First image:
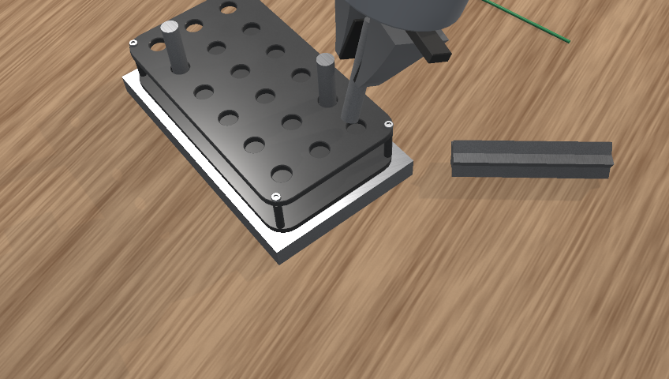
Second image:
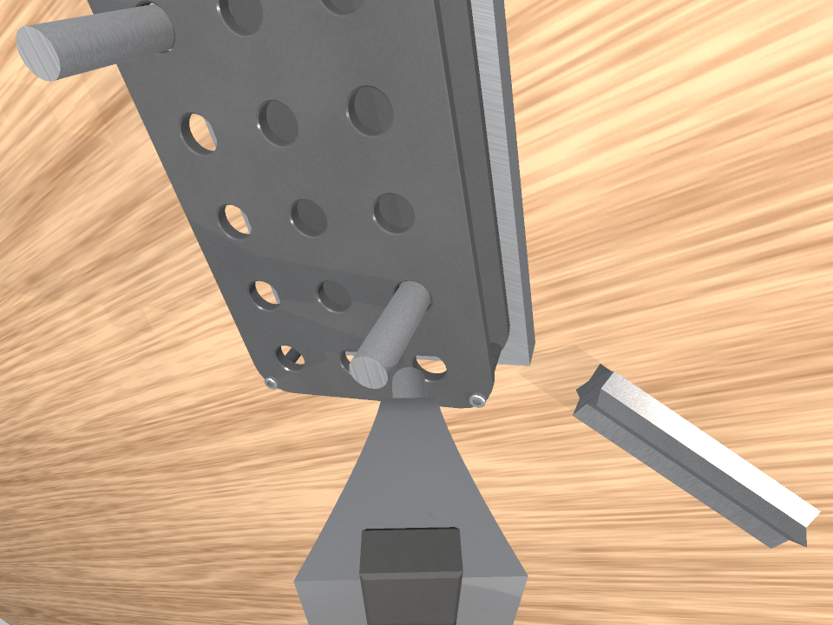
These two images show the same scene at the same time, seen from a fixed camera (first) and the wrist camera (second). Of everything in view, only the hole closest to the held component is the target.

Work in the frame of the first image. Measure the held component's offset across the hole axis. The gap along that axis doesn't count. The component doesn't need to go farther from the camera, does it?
Yes, it does.
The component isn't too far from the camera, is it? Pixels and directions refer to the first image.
No, it isn't.
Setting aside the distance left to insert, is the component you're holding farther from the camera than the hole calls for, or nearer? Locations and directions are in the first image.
Nearer
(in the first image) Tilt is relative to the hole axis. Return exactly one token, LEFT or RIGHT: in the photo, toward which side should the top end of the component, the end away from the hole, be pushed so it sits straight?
LEFT
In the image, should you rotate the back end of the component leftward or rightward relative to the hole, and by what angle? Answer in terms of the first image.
Leftward, 14°
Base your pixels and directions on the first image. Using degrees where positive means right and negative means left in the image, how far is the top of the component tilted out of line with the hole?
14°
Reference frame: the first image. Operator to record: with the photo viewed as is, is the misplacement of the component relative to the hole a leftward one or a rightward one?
Leftward
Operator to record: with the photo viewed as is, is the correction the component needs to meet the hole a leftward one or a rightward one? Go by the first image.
Rightward
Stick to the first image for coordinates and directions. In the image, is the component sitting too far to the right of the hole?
No
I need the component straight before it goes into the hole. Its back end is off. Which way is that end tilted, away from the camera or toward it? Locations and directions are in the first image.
Away from the camera.
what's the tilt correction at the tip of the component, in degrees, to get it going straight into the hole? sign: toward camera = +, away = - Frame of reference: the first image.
-20°
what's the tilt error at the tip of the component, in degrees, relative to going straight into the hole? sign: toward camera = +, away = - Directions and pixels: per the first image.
+20°
